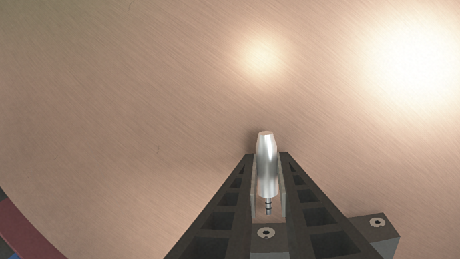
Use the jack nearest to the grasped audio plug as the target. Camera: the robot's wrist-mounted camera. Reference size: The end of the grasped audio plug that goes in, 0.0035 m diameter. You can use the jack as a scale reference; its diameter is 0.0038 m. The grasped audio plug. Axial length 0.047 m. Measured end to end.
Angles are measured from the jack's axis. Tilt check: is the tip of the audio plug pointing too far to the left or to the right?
right
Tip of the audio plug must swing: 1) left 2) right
1
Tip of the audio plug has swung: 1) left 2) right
2
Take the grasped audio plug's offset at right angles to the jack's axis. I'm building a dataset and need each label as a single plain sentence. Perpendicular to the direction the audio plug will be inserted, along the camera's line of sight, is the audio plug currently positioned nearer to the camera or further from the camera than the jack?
It is positioned further from the camera.
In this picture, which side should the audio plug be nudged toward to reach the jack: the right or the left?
It should be nudged toward the left.
